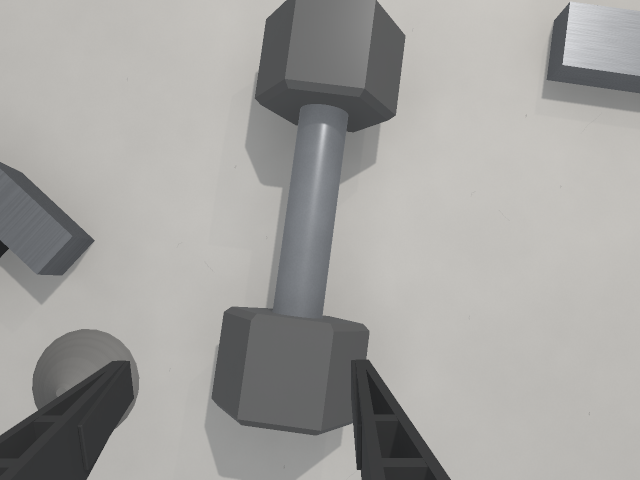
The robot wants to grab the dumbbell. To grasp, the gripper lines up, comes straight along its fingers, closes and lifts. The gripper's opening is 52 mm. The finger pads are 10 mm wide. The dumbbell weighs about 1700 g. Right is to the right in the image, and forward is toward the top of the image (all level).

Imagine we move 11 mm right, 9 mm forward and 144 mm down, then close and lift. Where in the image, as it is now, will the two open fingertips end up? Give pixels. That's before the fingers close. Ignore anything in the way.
(258, 311) and (361, 311)

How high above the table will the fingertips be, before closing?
16 mm

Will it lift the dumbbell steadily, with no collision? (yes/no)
no

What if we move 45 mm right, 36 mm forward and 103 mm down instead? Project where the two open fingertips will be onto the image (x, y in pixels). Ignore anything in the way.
(325, 253) and (445, 252)

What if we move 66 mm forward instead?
(140, 110) and (349, 108)

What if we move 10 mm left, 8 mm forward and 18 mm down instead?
(122, 338) and (312, 337)

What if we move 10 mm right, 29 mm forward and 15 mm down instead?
(190, 259) and (383, 258)
